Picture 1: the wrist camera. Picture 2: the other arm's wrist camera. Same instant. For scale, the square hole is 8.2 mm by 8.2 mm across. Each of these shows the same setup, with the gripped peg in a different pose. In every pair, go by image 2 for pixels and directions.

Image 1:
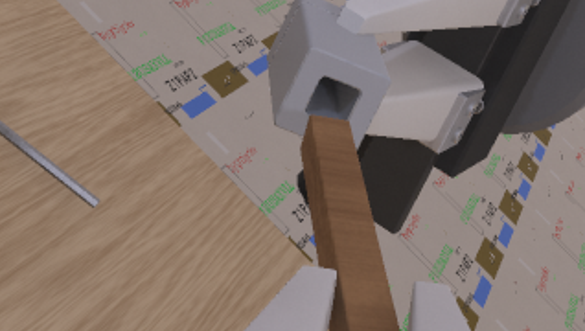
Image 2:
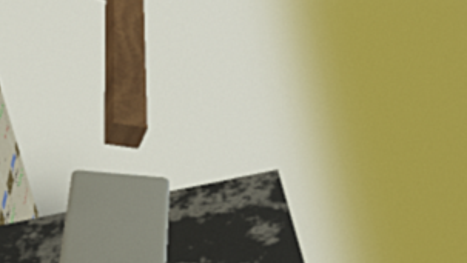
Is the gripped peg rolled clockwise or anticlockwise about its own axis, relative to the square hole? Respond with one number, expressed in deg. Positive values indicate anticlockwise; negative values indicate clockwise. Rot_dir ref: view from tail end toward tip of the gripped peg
11
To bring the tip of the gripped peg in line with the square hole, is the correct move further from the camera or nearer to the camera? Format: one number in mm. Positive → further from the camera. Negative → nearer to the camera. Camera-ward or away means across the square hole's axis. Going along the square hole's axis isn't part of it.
-3.5
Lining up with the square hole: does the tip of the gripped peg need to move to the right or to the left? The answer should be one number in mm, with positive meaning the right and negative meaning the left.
-0.2
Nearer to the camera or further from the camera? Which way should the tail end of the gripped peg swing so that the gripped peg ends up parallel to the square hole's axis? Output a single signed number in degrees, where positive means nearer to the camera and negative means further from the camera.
-3
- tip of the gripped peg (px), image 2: (125, 136)
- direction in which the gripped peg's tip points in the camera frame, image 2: [0.03, 0.74, -0.67]
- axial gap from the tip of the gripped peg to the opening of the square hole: 18.4 mm

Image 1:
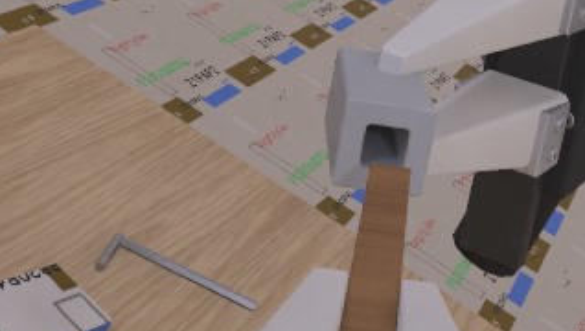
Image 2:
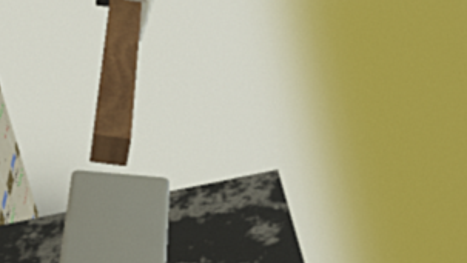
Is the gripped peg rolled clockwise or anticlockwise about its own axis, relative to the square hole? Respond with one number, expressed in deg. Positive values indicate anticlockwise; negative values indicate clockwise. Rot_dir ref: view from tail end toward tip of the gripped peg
3
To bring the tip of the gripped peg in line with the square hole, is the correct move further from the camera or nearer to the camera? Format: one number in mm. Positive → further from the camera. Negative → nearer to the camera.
0.1
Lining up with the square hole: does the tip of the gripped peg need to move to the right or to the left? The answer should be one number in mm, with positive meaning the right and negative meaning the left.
2.5
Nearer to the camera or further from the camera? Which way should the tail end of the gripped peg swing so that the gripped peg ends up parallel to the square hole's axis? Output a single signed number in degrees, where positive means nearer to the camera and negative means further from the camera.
8
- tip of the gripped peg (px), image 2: (110, 150)
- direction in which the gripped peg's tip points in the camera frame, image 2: [-0.03, 0.59, -0.81]
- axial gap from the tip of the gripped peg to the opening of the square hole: 11.5 mm

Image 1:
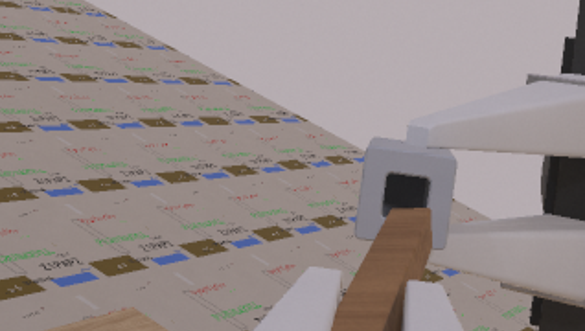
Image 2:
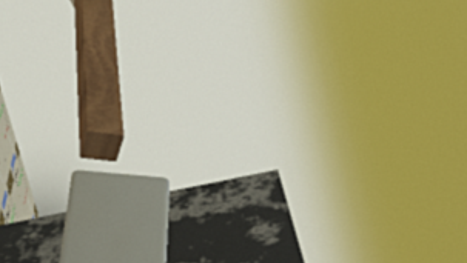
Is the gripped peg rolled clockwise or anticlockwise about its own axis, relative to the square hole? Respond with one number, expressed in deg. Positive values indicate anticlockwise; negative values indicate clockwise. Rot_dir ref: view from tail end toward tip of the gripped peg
10
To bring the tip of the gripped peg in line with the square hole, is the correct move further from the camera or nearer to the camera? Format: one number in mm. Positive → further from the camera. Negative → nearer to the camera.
1.5
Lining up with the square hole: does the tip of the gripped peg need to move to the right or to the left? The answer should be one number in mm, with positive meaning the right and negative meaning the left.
4.1
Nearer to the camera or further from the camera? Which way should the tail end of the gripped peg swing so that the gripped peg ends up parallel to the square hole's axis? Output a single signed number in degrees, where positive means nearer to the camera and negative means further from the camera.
6
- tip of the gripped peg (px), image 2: (101, 146)
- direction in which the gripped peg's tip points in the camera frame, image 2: [0.09, 0.63, -0.77]
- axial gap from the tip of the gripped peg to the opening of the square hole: 11.1 mm

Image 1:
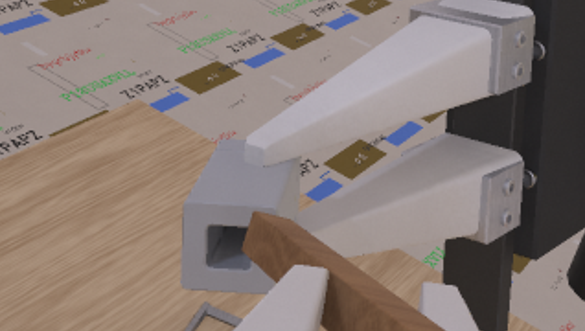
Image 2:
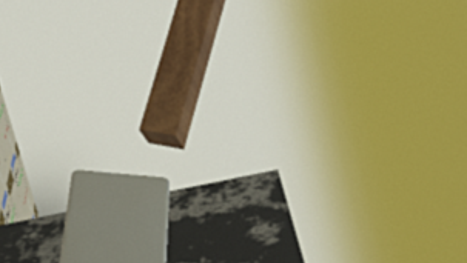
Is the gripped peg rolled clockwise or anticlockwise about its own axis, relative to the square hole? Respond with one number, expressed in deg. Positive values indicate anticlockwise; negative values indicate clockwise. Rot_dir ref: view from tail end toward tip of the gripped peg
-16
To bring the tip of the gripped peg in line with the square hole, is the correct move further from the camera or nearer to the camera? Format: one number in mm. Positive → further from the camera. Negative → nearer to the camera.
7.7
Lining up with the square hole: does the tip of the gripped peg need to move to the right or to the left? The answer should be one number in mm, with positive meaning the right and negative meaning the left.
-7.0
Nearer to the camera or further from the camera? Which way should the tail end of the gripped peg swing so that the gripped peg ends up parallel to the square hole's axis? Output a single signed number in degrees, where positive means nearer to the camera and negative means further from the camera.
-23
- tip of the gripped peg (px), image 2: (161, 139)
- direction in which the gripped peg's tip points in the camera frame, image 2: [-0.27, 0.88, -0.39]
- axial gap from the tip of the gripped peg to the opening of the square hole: 8.7 mm

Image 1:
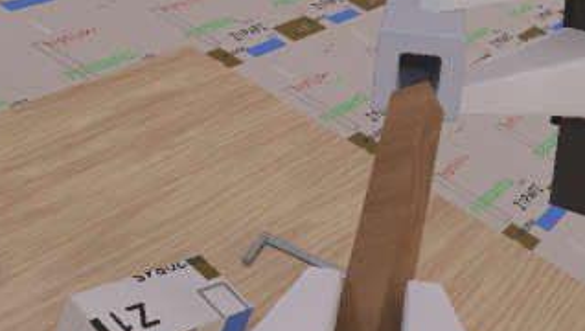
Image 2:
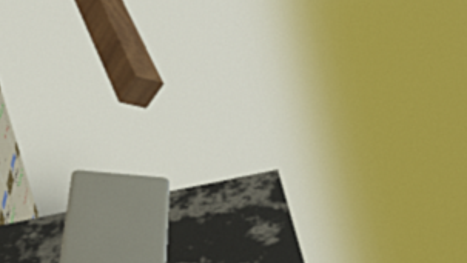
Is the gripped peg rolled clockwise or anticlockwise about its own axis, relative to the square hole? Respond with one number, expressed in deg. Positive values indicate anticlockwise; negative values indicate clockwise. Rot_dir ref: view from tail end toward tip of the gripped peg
29
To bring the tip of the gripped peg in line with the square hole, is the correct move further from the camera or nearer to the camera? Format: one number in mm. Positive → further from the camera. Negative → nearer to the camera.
0.2
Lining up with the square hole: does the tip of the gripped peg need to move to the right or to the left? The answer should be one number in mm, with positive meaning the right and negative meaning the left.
-2.5
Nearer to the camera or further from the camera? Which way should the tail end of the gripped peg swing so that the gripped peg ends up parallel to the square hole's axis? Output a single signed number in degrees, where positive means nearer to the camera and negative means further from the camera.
4
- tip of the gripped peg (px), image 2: (141, 92)
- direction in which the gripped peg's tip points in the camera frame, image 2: [0.33, 0.63, -0.70]
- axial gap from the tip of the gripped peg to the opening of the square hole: 26.8 mm
